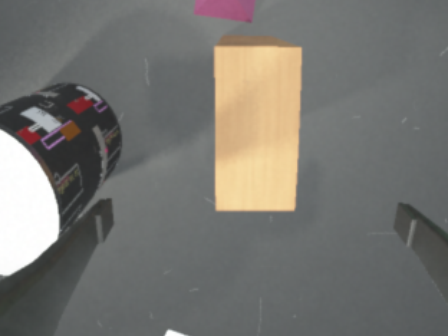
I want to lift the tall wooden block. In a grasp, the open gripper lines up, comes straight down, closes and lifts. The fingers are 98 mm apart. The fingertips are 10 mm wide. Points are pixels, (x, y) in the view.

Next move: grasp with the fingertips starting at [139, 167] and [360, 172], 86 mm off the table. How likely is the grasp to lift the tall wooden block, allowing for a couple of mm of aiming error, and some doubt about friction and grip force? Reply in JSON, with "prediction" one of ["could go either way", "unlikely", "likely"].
{"prediction": "likely"}
